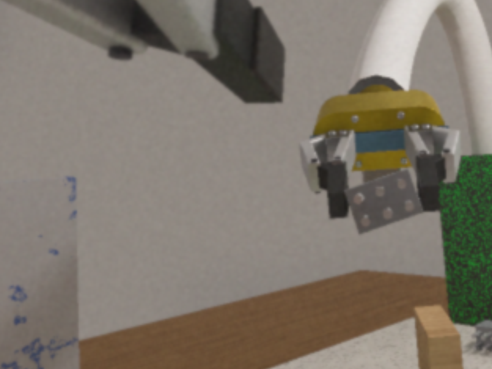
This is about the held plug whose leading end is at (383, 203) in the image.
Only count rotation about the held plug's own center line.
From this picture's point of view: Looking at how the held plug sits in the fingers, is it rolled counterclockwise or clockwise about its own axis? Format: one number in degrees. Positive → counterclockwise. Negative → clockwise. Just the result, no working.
+15
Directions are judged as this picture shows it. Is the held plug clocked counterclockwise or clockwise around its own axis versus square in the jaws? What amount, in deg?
Counterclockwise, 15°
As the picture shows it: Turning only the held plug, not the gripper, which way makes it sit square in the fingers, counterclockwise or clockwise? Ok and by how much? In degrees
Clockwise, 15°
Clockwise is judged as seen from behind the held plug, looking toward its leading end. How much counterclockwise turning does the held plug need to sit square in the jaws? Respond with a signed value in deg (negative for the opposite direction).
+15
